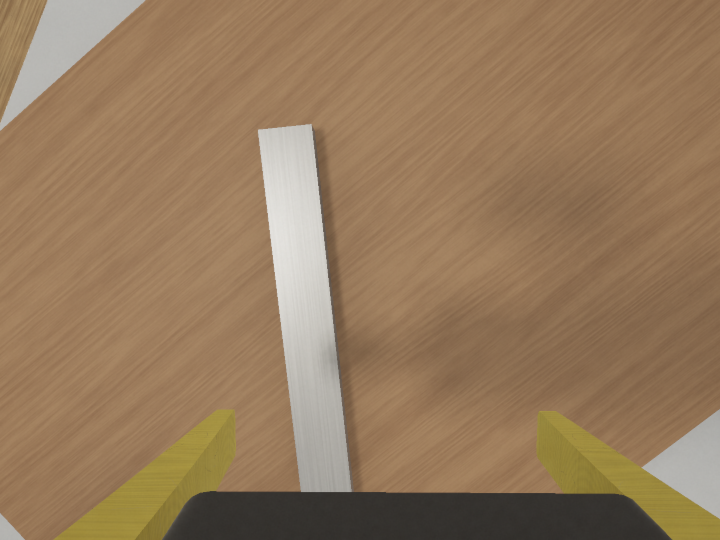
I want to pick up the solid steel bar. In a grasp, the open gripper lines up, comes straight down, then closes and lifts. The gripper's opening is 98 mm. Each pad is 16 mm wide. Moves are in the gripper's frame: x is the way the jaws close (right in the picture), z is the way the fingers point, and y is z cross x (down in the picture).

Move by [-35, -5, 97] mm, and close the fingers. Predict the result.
It's held firmly, and lifts cleanly.

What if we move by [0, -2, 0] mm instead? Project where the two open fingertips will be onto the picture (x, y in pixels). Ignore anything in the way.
[235, 426] and [537, 427]

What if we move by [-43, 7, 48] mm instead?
[165, 399] and [393, 400]

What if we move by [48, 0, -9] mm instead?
[385, 445] and [707, 447]

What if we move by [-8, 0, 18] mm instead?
[228, 409] and [497, 411]

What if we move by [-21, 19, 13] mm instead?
[188, 465] and [462, 467]

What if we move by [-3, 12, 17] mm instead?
[239, 442] and [509, 443]

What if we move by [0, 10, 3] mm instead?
[238, 455] and [532, 457]

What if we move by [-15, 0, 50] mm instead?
[231, 381] and [459, 382]
